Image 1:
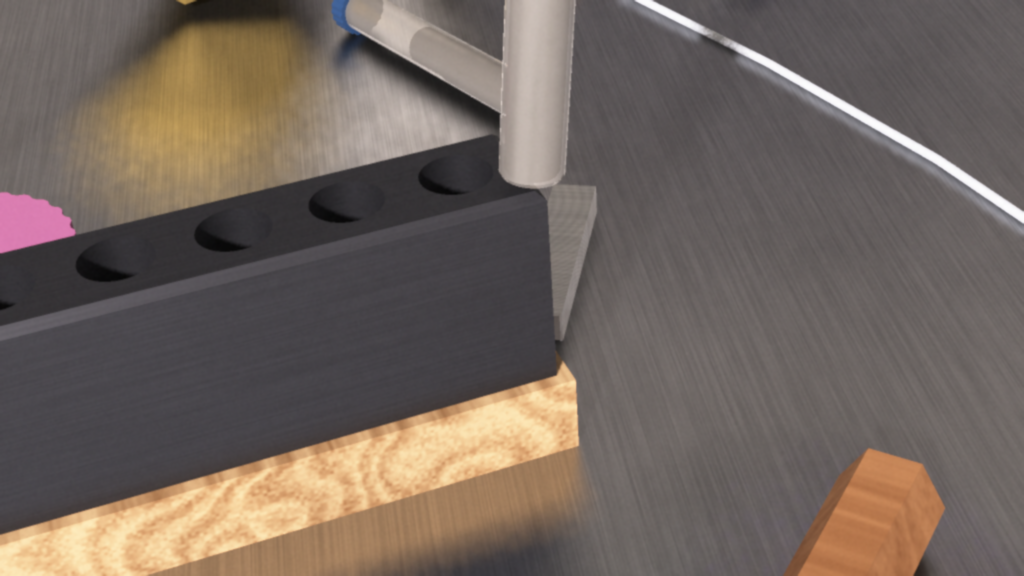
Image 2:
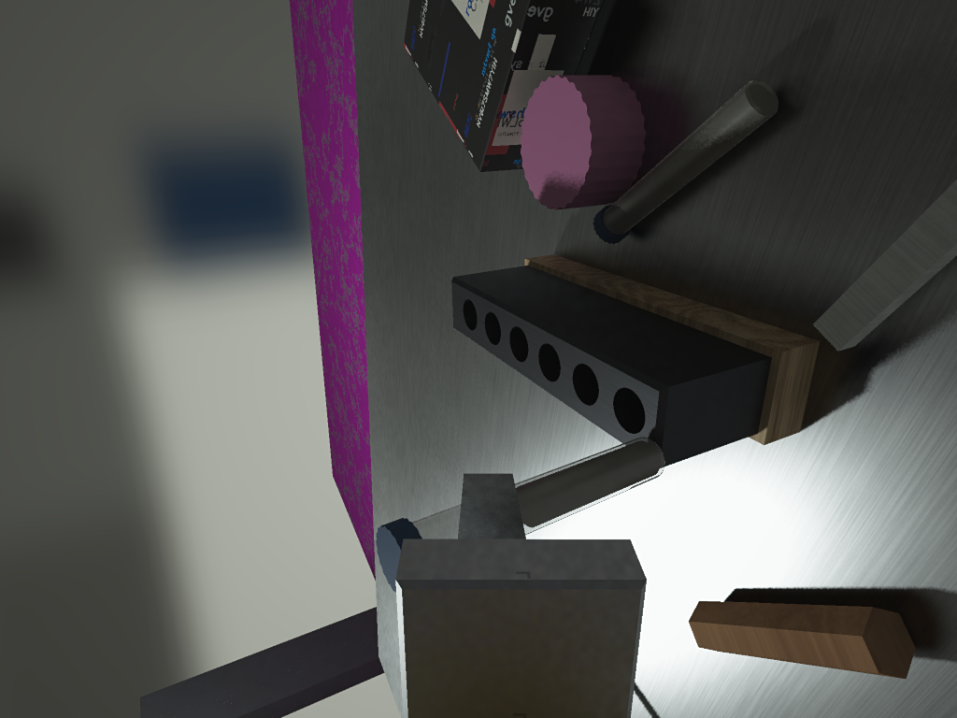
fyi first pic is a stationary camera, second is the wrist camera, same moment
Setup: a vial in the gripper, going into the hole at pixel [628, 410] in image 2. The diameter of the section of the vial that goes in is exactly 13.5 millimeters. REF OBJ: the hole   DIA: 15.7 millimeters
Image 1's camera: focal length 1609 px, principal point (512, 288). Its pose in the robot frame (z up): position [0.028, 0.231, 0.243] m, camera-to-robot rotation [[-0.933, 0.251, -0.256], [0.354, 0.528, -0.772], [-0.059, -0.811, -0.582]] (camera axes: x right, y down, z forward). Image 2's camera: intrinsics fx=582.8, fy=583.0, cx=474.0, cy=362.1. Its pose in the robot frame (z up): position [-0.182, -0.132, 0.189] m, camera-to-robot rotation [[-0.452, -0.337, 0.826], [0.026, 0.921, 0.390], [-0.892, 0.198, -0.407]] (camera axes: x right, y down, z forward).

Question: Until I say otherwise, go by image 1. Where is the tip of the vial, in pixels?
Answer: (531, 175)
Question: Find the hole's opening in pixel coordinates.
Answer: (455, 174)
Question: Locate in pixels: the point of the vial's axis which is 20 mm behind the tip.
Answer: (536, 83)
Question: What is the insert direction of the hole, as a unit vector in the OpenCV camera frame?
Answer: [0.06, 0.81, 0.58]
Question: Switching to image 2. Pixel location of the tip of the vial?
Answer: (649, 457)
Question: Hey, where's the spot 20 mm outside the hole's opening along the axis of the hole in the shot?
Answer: (578, 425)
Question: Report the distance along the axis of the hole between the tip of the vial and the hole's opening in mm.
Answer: 1.9 mm
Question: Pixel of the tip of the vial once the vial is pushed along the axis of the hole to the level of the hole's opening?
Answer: (653, 455)
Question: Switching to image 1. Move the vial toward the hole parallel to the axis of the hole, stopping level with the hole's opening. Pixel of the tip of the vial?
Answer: (532, 183)
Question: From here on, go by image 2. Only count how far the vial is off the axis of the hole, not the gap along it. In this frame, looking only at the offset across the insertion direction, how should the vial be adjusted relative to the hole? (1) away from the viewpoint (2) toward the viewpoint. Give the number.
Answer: 1
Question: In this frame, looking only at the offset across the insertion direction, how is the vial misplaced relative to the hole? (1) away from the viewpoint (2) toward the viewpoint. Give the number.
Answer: 2
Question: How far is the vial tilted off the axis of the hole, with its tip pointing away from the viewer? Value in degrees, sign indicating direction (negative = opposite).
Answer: 8
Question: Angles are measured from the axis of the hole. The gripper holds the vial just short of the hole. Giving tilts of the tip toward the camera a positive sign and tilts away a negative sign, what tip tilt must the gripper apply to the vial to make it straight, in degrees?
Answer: +8°
